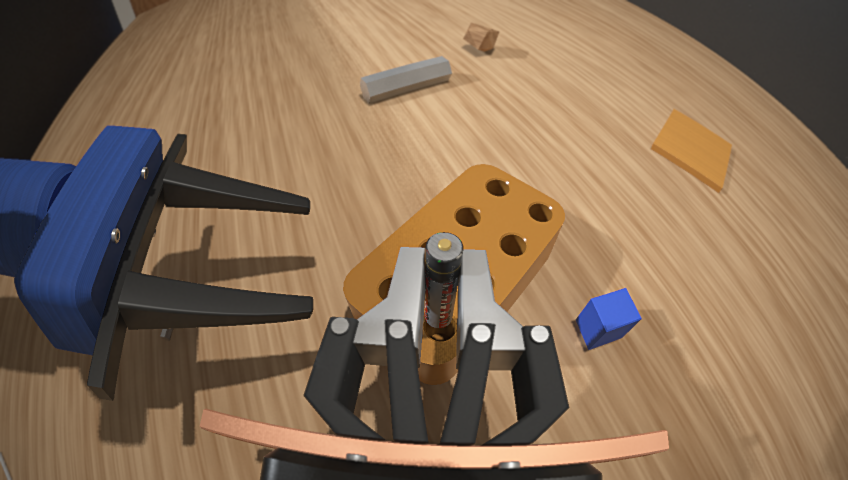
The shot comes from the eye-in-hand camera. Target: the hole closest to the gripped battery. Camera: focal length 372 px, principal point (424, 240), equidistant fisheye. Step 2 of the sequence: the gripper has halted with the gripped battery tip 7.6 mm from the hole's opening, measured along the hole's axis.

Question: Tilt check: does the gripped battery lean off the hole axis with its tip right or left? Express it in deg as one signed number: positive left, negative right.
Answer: +1
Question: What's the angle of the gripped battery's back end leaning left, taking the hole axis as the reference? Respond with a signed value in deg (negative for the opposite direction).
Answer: -1
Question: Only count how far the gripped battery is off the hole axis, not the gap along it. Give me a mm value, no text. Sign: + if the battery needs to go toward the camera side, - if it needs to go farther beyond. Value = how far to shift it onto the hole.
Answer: 1.0
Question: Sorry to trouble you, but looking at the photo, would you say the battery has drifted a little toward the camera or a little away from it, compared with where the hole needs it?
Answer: away
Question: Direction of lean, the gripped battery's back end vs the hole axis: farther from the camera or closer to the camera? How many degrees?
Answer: farther, 1°
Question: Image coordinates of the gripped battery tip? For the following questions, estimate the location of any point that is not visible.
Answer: (438, 315)
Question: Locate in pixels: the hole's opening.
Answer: (441, 326)
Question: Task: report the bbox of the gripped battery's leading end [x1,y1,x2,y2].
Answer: [425, 303, 452, 328]
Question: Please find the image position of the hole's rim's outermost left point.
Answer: (425, 325)
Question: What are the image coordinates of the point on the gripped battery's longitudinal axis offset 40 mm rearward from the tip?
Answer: (443, 254)
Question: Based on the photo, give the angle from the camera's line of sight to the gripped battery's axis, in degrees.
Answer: 26°
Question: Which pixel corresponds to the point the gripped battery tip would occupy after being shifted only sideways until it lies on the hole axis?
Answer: (441, 318)
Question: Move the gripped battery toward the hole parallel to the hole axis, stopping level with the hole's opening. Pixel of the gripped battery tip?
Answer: (438, 323)
